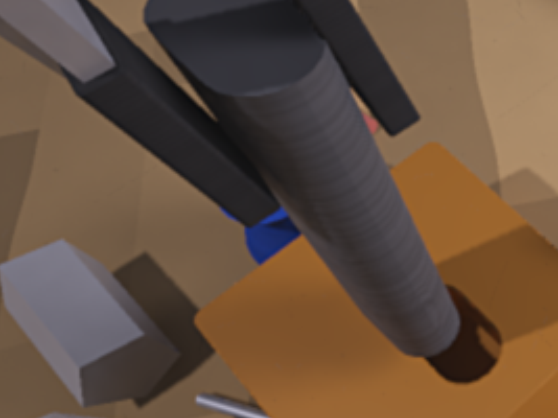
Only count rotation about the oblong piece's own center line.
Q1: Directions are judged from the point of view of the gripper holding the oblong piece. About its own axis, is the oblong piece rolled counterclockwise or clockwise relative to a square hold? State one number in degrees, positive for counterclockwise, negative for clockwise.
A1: +8.8
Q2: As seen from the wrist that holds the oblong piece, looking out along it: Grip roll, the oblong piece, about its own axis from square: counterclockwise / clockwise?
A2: Counterclockwise
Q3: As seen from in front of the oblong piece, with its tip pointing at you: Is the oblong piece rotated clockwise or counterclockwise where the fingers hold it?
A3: Clockwise
